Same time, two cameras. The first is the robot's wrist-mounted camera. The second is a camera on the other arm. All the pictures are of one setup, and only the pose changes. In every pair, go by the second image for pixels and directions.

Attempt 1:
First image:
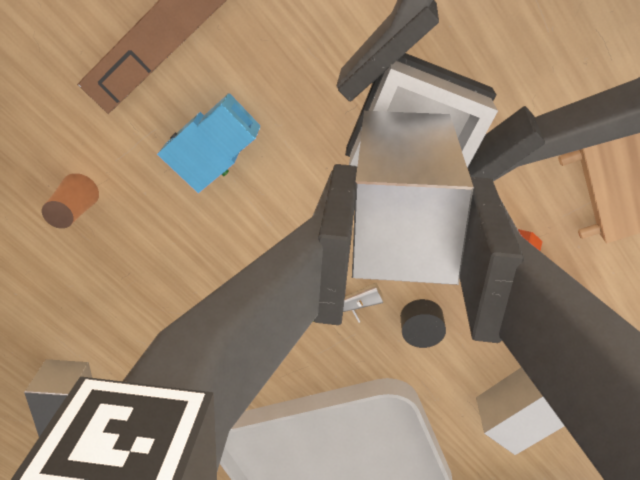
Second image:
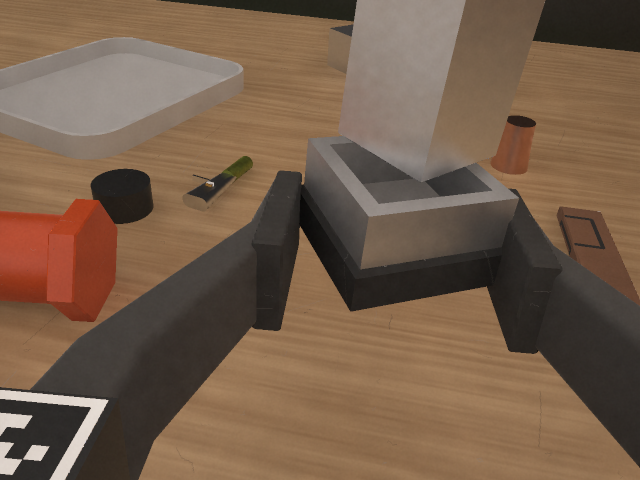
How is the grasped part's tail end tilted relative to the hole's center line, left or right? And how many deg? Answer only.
right, 1°

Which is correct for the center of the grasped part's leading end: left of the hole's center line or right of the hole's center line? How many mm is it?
right, 1.0 mm

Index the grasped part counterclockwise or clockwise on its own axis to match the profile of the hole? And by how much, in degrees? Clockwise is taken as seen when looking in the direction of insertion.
clockwise, 19°

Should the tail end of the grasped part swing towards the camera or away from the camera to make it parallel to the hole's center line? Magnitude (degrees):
0°

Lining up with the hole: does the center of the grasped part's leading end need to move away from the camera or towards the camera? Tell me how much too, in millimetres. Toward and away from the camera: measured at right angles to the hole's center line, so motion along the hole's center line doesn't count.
towards, 5.9 mm
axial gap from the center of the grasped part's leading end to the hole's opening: 2.8 mm

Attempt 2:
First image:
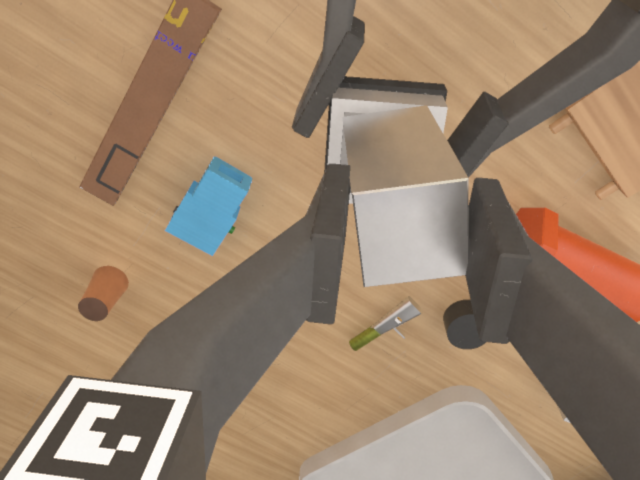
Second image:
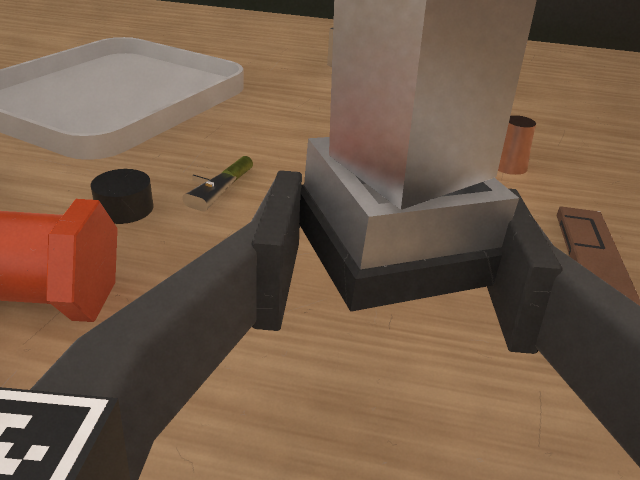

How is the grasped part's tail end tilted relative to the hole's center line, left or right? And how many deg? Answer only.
left, 4°

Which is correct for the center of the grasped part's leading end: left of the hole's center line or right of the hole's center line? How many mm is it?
right, 0.6 mm

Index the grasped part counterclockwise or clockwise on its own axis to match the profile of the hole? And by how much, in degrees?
clockwise, 11°

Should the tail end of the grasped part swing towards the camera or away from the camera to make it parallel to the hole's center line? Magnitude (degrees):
away, 2°

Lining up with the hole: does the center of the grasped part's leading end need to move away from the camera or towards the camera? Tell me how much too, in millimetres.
away, 3.0 mm
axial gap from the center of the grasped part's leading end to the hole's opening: 1.3 mm

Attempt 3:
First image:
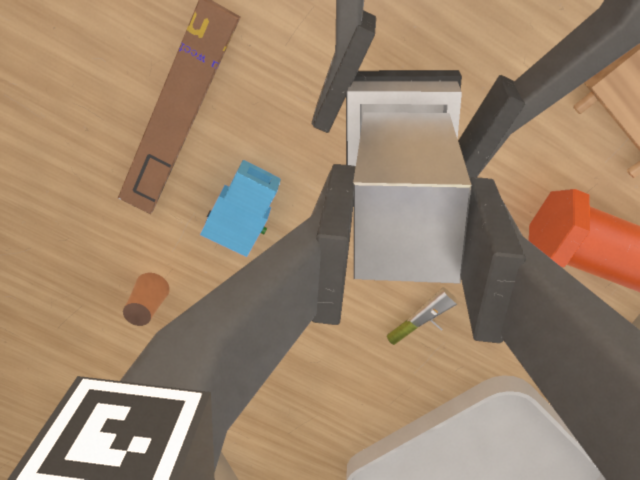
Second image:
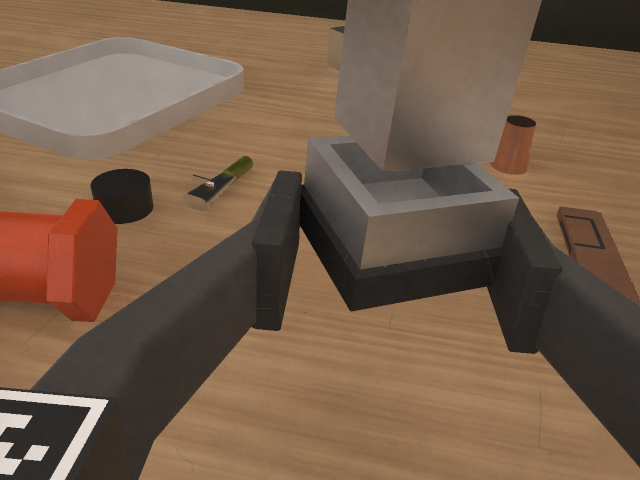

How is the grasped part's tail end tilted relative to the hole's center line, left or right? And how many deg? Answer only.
0°

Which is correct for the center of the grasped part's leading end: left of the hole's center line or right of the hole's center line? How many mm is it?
left, 0.6 mm

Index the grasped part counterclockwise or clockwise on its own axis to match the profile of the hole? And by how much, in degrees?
0°

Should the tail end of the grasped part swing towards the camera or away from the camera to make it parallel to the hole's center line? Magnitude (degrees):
0°

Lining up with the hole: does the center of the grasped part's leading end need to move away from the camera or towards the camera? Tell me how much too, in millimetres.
away, 0.4 mm
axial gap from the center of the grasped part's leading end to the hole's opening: 6.6 mm
